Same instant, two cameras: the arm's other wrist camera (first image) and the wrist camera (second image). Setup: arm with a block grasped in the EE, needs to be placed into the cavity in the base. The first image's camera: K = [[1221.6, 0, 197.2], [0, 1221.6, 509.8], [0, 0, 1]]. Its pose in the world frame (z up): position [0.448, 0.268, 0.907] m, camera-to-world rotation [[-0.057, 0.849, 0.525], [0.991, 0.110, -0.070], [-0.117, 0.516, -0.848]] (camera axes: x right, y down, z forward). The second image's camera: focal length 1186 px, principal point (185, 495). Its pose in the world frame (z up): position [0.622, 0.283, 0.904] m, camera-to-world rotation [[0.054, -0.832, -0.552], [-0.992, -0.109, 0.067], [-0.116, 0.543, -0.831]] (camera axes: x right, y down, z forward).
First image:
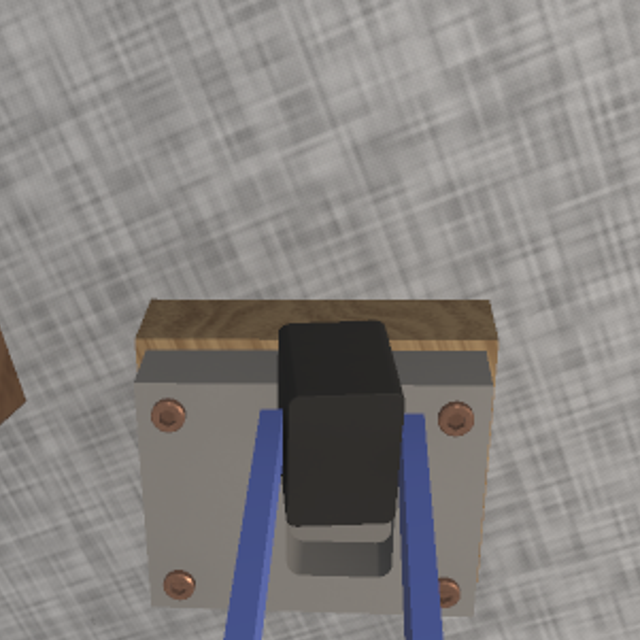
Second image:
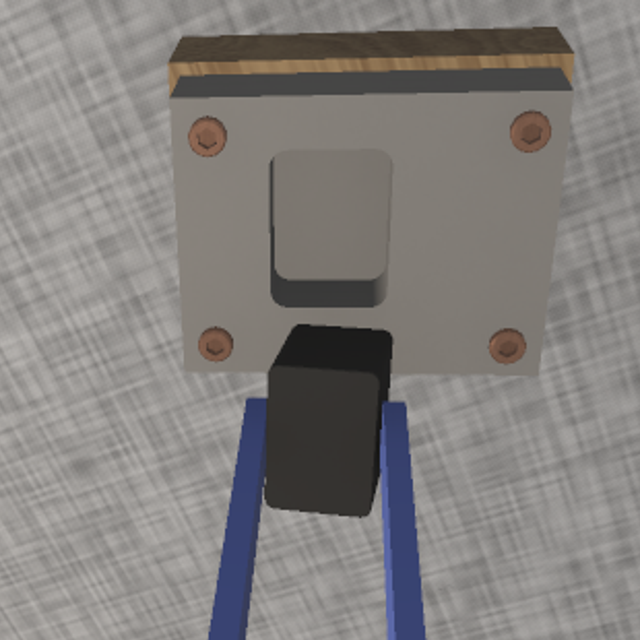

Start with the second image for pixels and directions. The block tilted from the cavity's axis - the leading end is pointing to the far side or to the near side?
Far side
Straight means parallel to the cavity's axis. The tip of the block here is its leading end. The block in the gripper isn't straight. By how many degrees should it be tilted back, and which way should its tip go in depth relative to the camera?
7.5°, tip toward the camera
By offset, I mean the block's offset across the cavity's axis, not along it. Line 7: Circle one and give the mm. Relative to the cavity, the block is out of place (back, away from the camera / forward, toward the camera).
Back, away from the camera, 26.0 mm
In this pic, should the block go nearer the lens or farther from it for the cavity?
Nearer
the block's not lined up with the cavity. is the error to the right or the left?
to the right
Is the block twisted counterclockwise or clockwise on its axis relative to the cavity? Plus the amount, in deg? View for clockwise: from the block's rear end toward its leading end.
1.1° clockwise
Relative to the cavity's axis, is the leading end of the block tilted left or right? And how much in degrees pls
7.2° right
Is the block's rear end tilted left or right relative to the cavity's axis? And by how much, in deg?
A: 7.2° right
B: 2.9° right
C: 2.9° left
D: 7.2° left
D
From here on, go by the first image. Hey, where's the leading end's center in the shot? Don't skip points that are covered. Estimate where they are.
(329, 386)
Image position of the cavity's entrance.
(339, 515)
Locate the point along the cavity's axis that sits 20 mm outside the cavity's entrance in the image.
(337, 581)
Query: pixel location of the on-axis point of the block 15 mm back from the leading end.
(339, 441)
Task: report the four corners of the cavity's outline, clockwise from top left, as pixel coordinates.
(285, 448), (397, 450), (391, 577), (286, 574)
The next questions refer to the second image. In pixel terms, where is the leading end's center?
(338, 395)
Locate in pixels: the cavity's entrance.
(329, 231)
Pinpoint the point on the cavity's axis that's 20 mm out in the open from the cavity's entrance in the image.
(327, 283)
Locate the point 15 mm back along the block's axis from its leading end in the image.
(325, 429)
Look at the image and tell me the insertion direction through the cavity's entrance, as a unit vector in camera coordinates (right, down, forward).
[0.12, -0.54, 0.83]
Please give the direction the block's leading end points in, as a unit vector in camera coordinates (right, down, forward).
[0.24, -0.42, 0.87]
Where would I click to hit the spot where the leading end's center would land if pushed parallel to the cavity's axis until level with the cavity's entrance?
(338, 383)
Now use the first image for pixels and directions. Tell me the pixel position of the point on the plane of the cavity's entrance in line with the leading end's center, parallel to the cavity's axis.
(330, 374)
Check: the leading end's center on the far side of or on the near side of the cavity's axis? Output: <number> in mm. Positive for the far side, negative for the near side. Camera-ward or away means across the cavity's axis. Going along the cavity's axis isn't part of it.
-25.9
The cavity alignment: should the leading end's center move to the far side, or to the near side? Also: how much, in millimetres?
25.9 mm to the far side
